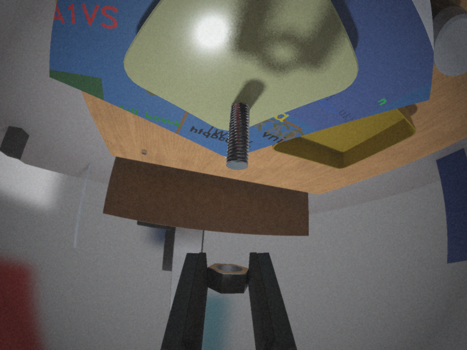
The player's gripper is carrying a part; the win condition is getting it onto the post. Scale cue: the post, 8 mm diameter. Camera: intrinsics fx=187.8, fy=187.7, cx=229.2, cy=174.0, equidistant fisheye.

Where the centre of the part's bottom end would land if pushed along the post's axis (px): [236, 169]

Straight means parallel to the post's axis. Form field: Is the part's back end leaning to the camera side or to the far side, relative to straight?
The back end leans 5° to the far side.

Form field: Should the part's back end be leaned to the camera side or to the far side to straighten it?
The back end should be leaned 5° to the camera side.
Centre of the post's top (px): [236, 166]
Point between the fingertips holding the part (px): [227, 267]
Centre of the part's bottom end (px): [229, 268]
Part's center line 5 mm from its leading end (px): [227, 281]
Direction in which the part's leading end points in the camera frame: [0.11, -0.96, 0.25]
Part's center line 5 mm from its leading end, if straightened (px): [228, 282]

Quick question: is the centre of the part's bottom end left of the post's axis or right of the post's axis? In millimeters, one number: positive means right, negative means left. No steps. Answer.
0

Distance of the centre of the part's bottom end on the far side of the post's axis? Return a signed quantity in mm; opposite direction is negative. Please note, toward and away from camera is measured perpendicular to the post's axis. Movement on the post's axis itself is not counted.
3

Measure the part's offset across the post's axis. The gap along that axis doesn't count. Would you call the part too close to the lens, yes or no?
No
